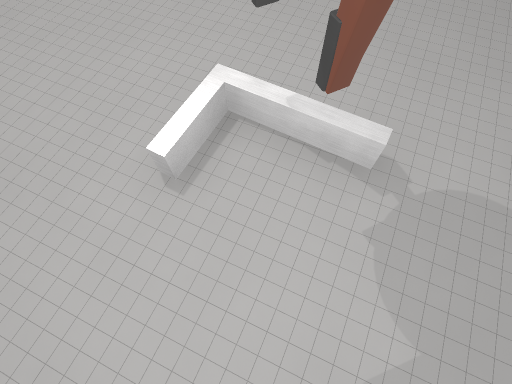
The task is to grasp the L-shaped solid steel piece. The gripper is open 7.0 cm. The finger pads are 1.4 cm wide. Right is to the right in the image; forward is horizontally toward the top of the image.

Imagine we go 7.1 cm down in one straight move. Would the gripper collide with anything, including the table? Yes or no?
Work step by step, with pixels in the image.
Path of the gripper's tip: [295, 37] to [286, 120]
Height above the table: 9.7 cm to 2.6 cm
After 6.4 cm, a finger hits the L-shaped solid steel piece at [254, 80].
Answer: Yes
